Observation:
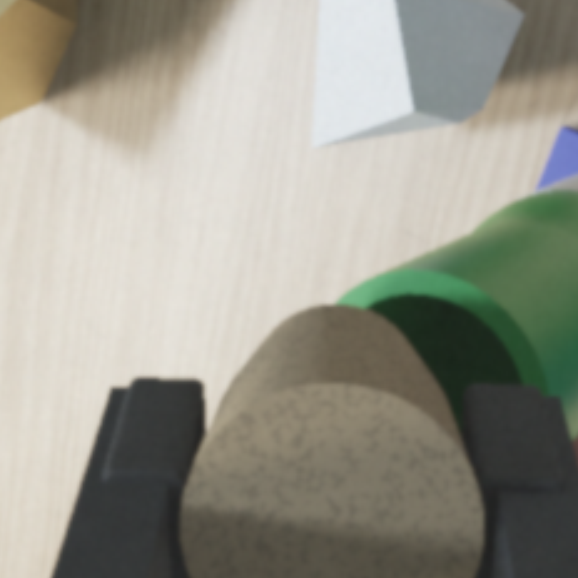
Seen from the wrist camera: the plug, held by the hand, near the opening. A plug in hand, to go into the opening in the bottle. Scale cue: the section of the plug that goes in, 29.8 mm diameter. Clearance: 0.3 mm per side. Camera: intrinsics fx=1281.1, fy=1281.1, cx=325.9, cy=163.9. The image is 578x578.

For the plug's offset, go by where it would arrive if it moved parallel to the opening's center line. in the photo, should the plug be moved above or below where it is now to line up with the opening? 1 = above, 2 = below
2
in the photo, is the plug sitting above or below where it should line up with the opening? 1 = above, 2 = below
1
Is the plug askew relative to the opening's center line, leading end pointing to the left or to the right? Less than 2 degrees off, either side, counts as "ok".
Left
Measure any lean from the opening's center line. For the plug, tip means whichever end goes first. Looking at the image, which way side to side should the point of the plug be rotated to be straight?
Right
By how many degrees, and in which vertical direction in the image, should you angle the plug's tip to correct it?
2° down
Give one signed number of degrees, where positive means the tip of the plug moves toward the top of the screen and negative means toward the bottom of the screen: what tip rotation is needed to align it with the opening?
-2
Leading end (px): (334,386)
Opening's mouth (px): (422,400)
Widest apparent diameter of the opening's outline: 221 px
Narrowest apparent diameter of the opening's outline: 191 px
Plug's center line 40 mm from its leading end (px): (332,509)
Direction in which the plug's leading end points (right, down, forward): [0.01, -0.16, 0.99]
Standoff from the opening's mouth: 7 mm
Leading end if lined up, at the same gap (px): (402,414)
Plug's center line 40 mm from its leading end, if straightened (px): (174,481)
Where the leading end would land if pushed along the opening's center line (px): (356,373)
